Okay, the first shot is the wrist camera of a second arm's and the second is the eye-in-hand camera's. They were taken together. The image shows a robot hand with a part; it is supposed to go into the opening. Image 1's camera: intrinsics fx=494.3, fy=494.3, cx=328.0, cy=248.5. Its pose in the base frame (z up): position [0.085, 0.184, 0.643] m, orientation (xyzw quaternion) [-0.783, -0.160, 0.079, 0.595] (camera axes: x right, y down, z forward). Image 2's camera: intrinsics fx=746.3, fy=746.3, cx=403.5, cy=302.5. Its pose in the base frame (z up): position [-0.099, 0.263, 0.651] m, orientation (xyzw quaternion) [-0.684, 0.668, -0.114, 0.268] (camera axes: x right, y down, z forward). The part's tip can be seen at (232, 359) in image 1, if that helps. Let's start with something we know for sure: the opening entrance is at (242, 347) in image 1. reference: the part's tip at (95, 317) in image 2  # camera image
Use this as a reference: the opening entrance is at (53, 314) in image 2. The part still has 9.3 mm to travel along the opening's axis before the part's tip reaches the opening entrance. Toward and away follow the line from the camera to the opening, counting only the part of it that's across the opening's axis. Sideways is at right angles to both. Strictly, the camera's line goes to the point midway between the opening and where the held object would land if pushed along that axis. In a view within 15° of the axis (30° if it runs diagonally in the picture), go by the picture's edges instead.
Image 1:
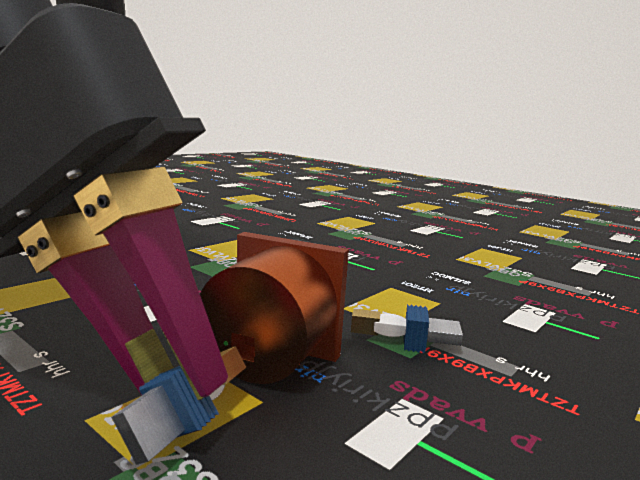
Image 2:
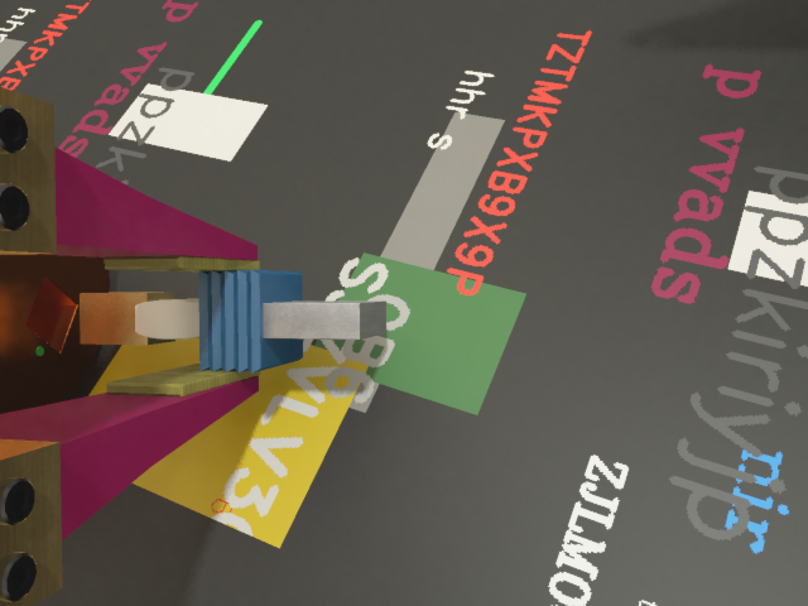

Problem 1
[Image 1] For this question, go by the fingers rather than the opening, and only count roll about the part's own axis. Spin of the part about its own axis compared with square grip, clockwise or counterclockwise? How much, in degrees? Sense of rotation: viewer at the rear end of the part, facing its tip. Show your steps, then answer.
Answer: Across its tip, its midline runs from (227, 349) to (237, 369)
Square in the fingers, that would run from (227, 349) to (237, 369)
So it's rolled about 0°
So: 0°
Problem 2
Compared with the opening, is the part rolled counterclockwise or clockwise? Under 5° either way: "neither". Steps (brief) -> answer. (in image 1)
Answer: Across its tip, its midline runs from (227, 349) to (237, 369)
Matched to the opening, that would run from (232, 349) to (232, 369)
So it's rolled about 33° counterclockwise
So: counterclockwise
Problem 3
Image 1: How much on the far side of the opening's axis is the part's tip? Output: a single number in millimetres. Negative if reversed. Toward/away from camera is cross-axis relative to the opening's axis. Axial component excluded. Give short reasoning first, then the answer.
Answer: Image 1: tip at (232, 359), opening at (242, 347)
Image 2: tip at (95, 317), opening at (53, 314)
Let g be the gap along the axis, d the offset away from image 1's camera, and s the offset downward in image 1
s ≈ 1.5 mm
In image 1 it looks 7.0 mm out along the axis: 0.63 g + 0.77 d = 7.0
In image 2 it looks 1.0 mm across the axis (down is positive): 0.96 d - 0.27 s = 1.0
Solving: g = 9.3 mm, d = 1.5 mm
So: +1.5
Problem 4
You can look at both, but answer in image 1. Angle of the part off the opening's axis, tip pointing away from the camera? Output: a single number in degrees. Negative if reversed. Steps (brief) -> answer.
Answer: Tip at (232, 359)
50 mm back along its center line: (158, 416)
If it were straight, that would be at (163, 418)
The difference has a component of 2.8 px away from the camera
At about 1.88 px/mm, that's 2.8 / 1.88 = 1.5 mm
Its rear end leans asin(1.5 / 50) = 2° that way, so its tip points toward the camera
So: -2
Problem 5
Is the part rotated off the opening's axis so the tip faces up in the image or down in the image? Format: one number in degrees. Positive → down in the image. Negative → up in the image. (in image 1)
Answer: +2
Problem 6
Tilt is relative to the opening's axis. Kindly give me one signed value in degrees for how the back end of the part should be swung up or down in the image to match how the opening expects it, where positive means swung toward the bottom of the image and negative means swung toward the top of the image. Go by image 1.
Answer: +2°
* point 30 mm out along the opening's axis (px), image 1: (207, 376)
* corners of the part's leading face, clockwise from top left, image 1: (219, 353), (235, 346), (245, 366), (229, 372)
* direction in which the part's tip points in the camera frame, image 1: [0.39, -0.23, 0.89]
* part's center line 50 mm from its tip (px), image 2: (306, 318)
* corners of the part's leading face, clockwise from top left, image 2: (79, 294), (109, 293), (110, 339), (80, 342)
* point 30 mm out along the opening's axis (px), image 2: (175, 309)
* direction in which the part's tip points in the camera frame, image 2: [-0.97, 0.00, 0.24]
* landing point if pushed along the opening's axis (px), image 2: (58, 318)
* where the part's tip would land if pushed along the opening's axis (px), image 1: (242, 351)
